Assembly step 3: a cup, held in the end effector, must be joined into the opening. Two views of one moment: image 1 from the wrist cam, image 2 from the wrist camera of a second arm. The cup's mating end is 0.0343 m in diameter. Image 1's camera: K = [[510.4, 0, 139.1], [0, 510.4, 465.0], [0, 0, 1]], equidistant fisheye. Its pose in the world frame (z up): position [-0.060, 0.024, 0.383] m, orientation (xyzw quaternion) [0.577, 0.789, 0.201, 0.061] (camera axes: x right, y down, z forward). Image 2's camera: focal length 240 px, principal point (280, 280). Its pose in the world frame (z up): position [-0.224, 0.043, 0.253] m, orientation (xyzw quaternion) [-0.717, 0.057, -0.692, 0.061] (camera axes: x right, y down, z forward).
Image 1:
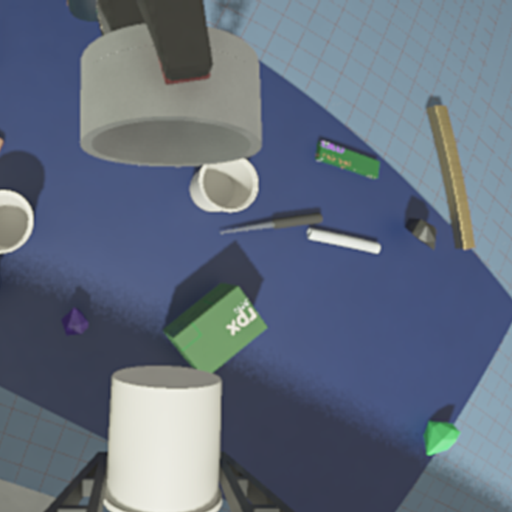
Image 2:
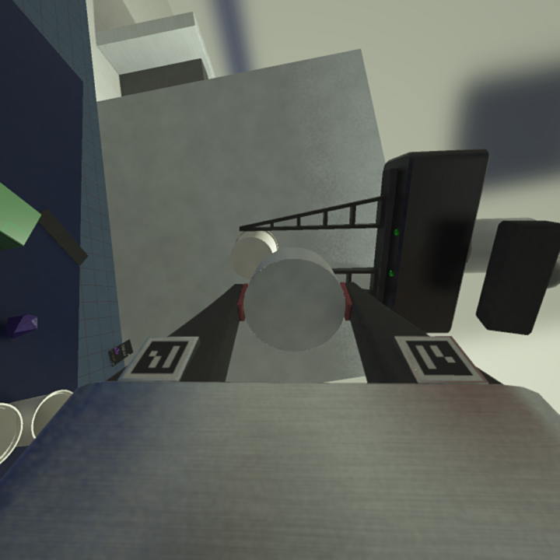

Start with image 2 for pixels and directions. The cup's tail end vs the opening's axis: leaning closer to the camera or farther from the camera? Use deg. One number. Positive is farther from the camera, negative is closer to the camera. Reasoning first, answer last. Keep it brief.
Leading end at (251, 258)
30 mm back along its center line: (255, 251)
If it were straight, that would be at (257, 251)
The difference has a component of 1.3 px farther from the camera
At about 1.07 px/mm, that's 1.3 / 1.07 = 1.2 mm
Its tail end leans asin(1.2 / 30) = 2° that way, so its leading end points closer to the camera
Answer: +2

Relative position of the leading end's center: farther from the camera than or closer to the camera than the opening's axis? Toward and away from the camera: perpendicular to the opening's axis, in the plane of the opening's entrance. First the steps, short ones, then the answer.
Image 2: leading end at (251, 258), opening at (293, 288)
Image 1: leading end at (166, 376), opening at (170, 145)
Let g be the gap along the axis, d the offset away from image 2's camera, and s the offset to the right in image 2
s ≈ -31.0 mm
In image 2 it looks 24.0 mm out along the axis: 0.36 g - 0.88 d - 0.32 s = 24.0
In image 1 it looks 71.2 mm out along the axis: 0.96 g + 0.08 d - 0.28 s = 71.2
Solving: g = 64.3 mm, d = 10.3 mm
Answer: farther

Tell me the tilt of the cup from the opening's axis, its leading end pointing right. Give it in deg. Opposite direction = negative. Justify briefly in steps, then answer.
Leading end at (251, 258)
30 mm back along its center line: (255, 251)
If it were straight, that would be at (257, 251)
The difference has a component of 1.4 px left
At about 1.11 px/mm, that's 1.4 / 1.11 = 1.3 mm
Its tail end leans asin(1.3 / 30) = 2° that way, so its leading end points right
Answer: +2

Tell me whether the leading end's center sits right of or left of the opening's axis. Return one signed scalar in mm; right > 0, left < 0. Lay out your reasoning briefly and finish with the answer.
Leading end at (251, 258), opening at (293, 288)
Gap along the axis ≈ 64.5 mm
Pushed straight in, it lands at (232, 287)
Its miss has a component of 58.3 px left
Scale that way ≈ 1.88 px/mm
Offset = 58.3 / 1.88 = 31.0 mm
Answer: -31.0

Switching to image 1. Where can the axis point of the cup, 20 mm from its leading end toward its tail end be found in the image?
(164, 436)

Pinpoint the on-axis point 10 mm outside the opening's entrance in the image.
(171, 182)

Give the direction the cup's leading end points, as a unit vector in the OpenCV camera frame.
[0.02, -0.93, -0.38]

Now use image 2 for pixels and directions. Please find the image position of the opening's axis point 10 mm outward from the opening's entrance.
(293, 282)

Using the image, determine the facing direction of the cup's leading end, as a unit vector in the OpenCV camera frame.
[0.01, 0.30, -0.95]

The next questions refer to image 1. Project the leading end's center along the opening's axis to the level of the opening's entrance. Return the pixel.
(167, 174)

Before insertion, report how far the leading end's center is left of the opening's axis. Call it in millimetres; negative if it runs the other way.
+0.9

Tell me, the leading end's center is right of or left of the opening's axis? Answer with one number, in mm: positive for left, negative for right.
+0.9
